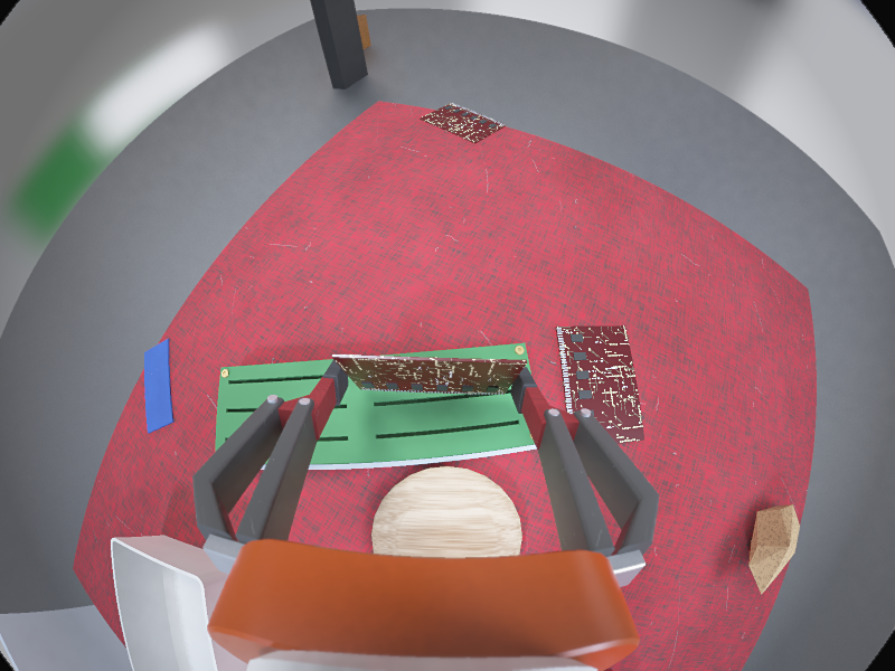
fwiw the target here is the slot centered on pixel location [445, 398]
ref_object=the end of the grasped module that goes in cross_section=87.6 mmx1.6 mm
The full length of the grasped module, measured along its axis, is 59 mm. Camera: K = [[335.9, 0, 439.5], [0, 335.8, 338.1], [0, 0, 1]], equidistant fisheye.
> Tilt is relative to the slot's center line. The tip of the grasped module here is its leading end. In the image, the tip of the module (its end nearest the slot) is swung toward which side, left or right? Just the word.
right
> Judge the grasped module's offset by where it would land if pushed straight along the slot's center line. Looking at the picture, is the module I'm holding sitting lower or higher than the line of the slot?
higher
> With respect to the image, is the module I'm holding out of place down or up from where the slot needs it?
up
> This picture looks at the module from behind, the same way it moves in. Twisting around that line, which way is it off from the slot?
Clockwise.
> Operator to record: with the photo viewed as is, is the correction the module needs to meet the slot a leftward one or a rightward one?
Rightward
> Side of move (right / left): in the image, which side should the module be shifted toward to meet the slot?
Right
